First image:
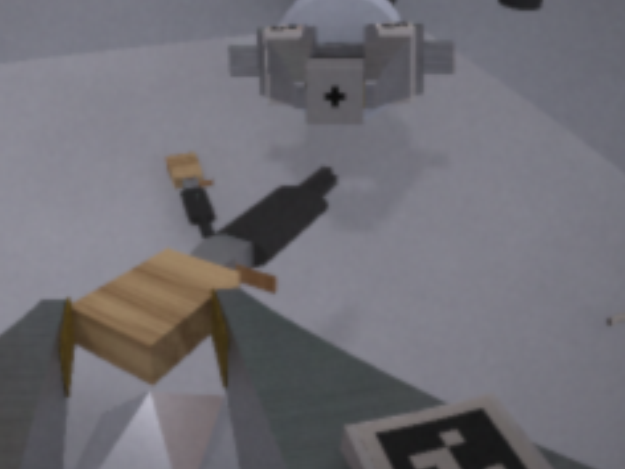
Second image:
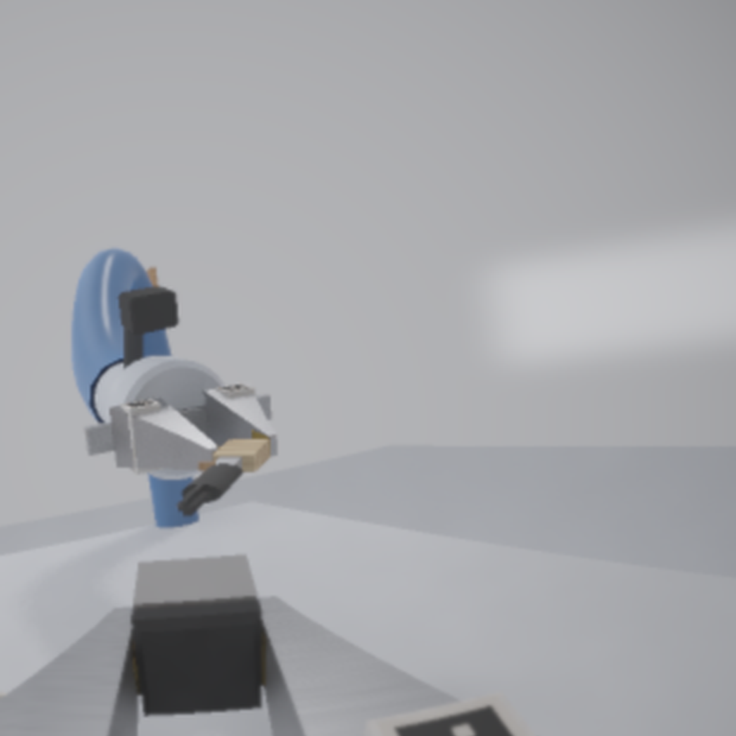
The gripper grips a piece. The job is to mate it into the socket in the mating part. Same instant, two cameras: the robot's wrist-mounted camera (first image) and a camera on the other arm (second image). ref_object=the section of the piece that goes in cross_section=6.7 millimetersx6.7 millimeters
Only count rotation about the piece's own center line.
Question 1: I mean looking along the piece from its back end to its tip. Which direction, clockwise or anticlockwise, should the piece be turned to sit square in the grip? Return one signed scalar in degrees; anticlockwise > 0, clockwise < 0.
-2
